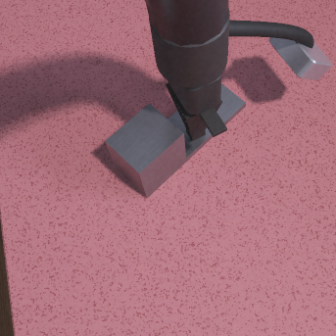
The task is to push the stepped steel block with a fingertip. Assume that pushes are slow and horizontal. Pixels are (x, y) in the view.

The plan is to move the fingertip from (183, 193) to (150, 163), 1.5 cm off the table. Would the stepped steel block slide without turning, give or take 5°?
No
